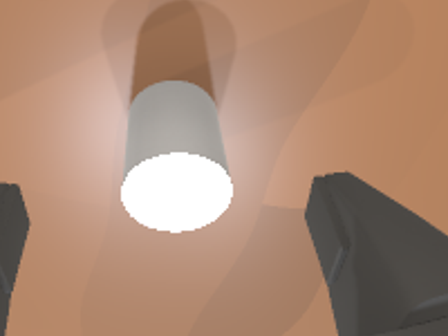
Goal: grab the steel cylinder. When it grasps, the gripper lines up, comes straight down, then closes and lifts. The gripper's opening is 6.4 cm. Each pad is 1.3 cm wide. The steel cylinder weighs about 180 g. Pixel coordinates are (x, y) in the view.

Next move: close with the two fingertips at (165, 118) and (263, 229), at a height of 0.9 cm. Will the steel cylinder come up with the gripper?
No.
